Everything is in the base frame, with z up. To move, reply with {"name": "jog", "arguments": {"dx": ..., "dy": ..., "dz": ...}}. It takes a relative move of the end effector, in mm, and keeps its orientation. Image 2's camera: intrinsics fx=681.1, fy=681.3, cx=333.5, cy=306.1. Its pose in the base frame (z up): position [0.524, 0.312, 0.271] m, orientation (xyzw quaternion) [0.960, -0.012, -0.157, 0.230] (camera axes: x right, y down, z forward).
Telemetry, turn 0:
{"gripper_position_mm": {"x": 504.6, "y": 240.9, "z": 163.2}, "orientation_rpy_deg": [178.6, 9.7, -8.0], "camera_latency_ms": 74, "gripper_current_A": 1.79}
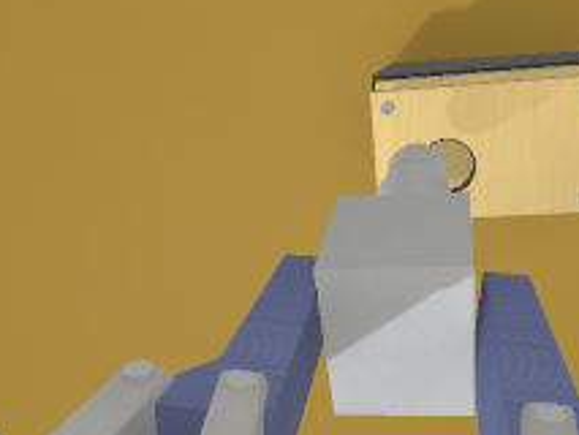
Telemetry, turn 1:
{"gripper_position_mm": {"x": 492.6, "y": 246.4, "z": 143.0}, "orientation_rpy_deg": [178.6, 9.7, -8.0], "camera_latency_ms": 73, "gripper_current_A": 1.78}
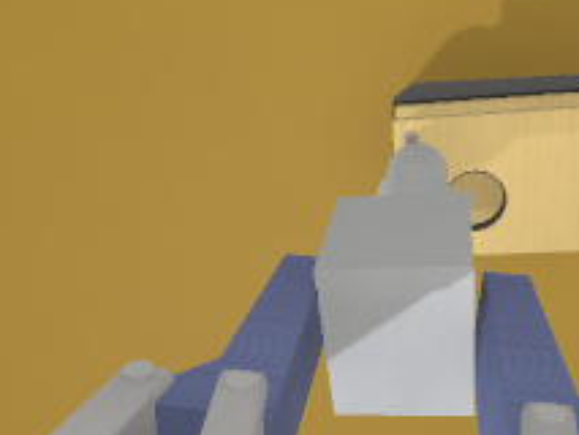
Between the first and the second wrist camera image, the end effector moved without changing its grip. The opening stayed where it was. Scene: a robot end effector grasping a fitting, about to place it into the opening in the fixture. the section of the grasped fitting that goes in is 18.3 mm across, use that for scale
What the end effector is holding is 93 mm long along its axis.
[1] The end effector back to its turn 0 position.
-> {"name": "jog", "arguments": {"dx": 12.0, "dy": -5.5, "dz": 20.2}}
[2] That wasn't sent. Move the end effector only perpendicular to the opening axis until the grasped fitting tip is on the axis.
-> {"name": "jog", "arguments": {"dx": 17.3, "dy": -12.0, "dz": -3.0}}
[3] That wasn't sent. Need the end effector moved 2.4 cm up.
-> {"name": "jog", "arguments": {"dx": 0.0, "dy": 0.0, "dz": 24.0}}
